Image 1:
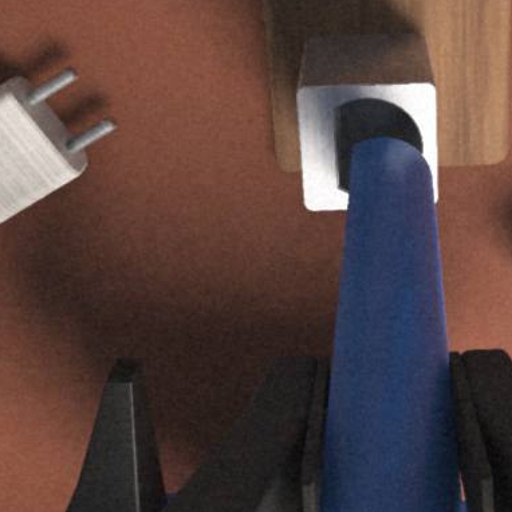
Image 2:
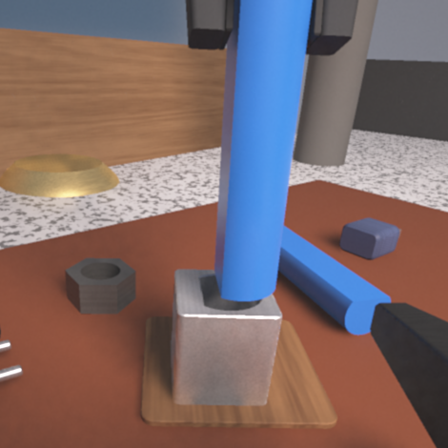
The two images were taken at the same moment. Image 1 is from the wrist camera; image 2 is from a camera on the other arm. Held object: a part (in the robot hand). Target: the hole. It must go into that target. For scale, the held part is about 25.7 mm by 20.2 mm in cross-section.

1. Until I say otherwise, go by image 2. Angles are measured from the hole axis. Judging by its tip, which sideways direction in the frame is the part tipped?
Right
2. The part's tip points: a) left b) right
b
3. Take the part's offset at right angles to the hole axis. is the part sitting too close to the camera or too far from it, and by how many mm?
too close to the camera, 5.7 mm
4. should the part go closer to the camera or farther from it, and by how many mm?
farther from the camera, 5.7 mm
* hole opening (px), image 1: (368, 148)
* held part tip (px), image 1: (383, 182)
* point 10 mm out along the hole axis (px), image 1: (368, 166)
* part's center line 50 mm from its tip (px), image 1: (380, 302)
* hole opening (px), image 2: (224, 290)
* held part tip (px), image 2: (238, 283)
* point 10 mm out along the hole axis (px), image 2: (226, 266)
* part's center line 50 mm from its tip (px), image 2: (250, 135)
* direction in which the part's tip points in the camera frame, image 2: [-0.01, 0.90, 0.44]
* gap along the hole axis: 6.7 mm
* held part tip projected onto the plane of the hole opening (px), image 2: (236, 299)
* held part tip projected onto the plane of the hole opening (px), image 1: (382, 170)
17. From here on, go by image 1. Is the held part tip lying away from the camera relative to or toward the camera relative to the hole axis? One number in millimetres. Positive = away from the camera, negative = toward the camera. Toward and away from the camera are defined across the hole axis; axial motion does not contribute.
6.5
